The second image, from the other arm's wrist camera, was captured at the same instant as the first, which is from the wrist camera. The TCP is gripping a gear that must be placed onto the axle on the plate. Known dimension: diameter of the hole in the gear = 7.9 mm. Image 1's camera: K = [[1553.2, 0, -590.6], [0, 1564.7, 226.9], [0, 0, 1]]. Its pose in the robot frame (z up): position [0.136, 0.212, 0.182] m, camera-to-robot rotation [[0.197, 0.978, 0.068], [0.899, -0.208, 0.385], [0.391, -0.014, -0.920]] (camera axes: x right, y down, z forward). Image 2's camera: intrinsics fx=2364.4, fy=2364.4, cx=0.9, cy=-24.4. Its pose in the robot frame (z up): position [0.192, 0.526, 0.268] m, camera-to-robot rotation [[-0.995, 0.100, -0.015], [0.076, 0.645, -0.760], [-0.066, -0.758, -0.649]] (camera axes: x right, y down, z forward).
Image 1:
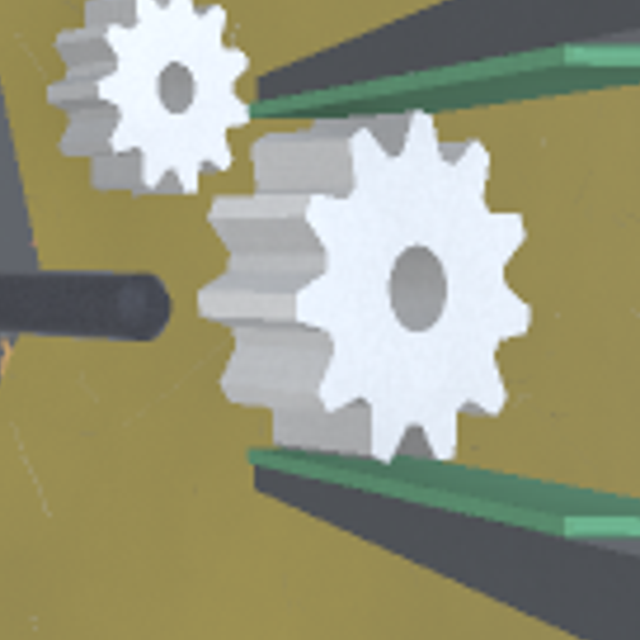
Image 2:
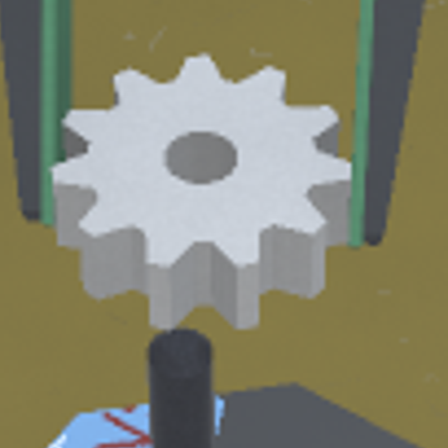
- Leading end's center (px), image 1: (317, 286)
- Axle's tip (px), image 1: (158, 307)
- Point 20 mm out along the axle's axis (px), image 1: (330, 314)
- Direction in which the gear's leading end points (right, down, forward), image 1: [-0.39, 0.01, 0.92]
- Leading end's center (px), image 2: (202, 221)
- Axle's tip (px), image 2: (179, 342)
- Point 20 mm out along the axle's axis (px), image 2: (176, 222)
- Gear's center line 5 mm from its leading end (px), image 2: (201, 189)
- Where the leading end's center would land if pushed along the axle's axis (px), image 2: (203, 337)
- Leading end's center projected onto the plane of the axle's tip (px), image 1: (151, 282)
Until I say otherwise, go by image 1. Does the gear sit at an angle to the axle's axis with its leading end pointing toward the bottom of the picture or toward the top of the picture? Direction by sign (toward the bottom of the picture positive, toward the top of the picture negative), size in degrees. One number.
0.0
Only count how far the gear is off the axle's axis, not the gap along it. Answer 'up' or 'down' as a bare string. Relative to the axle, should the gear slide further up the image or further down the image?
down
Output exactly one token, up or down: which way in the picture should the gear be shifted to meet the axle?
down
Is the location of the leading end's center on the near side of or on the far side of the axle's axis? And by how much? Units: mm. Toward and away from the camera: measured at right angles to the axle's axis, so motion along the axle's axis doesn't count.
Near side, 1 mm
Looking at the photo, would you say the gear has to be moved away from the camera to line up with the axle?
Yes
